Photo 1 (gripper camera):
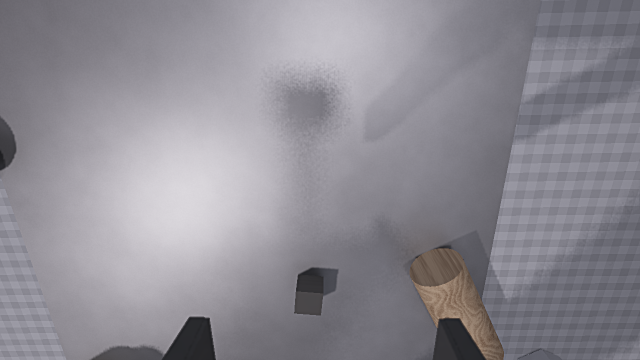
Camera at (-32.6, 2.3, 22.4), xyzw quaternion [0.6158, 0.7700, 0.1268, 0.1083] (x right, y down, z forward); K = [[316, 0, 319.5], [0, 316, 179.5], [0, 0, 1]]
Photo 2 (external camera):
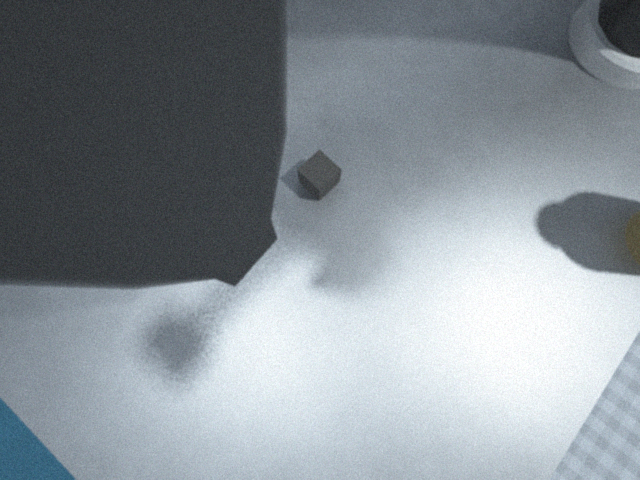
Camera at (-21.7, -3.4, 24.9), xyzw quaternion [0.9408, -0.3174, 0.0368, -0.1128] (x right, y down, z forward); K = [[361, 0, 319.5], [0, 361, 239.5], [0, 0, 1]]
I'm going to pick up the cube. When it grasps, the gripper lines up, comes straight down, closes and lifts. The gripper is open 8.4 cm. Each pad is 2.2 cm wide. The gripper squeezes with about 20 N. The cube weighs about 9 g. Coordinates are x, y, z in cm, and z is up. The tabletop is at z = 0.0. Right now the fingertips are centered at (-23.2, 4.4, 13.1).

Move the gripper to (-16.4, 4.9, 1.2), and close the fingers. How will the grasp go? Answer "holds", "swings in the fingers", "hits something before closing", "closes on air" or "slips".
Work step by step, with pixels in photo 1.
Open fingertips: (259, 286) and (363, 286)
Their height above the table: 1.2 cm
Way in: clear.
The fingers overlap it by 0.9 cm from their tips.
Width at the pads: 2.2 cm
Once gripped, the pads press on it head-on.
Weight: about 9 g
Center of mass: (309, 294), 0.6 cm horizontally from the middle of where it's gripped
The pads can hold that.
Answer: holds
